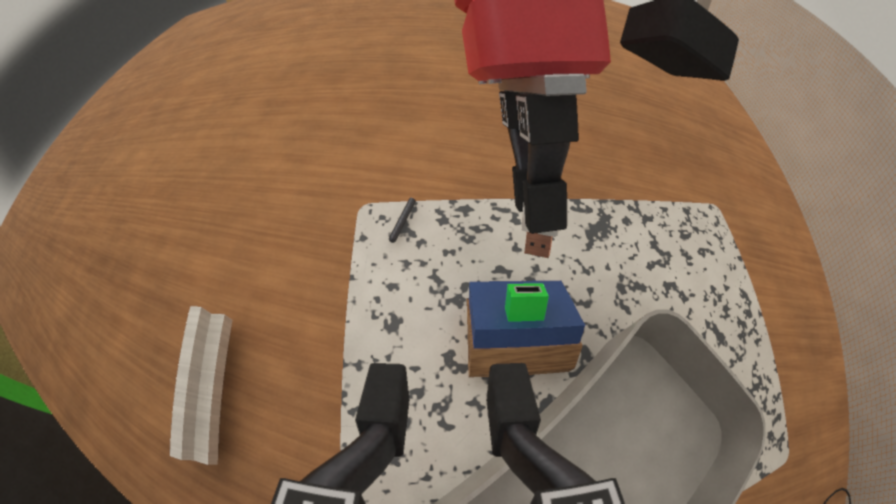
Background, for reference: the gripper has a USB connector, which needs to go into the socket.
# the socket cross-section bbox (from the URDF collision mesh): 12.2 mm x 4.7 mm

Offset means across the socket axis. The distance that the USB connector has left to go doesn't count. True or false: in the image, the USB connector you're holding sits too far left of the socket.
False
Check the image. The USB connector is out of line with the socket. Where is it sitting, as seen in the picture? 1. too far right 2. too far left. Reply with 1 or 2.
1
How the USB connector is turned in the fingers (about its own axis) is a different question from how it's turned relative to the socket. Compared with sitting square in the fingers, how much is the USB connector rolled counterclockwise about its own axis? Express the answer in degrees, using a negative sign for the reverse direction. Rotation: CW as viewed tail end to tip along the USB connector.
-25
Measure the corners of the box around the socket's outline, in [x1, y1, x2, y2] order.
[515, 286, 540, 292]
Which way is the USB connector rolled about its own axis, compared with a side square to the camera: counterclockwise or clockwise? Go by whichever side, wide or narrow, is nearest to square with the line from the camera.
clockwise
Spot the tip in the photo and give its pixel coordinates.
[537, 254]
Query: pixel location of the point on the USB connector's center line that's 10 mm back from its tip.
[539, 234]
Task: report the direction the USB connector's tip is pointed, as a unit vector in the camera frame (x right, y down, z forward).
[-0.02, 0.91, 0.42]
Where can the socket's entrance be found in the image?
[528, 289]
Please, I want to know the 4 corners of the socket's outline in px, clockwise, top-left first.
[515, 287], [538, 286], [540, 291], [517, 292]
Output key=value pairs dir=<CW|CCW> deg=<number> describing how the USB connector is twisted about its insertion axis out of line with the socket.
dir=CW deg=25
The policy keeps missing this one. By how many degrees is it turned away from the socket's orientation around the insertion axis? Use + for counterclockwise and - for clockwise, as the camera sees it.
-25°
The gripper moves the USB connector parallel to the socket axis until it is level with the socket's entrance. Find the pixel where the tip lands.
[531, 292]
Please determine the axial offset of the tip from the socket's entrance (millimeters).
21.3 mm
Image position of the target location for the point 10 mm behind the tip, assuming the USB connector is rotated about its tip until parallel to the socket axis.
[539, 235]
